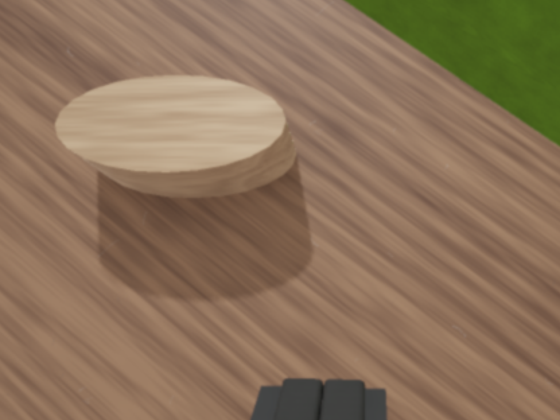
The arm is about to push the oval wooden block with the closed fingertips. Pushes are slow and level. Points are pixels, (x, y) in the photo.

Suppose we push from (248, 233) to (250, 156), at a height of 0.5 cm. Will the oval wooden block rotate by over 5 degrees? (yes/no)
yes
